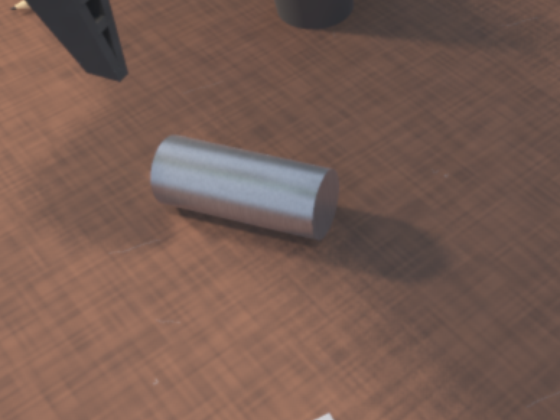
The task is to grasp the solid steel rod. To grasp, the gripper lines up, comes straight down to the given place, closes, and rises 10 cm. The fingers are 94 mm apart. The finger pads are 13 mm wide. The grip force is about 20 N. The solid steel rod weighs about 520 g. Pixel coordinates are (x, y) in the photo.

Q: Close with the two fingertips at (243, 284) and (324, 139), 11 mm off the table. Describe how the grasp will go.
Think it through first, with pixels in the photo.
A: Way in: clear.
The fingers overlap it by 22 mm from their tips.
Width at the pads: 32 mm
Once gripped, the pads press on it head-on.
Weight: about 520 g
Center of mass: (246, 186), 20 mm horizontally from the middle of where it's gripped
The pads can hold that.
Answer: It's held firmly, and lifts cleanly.
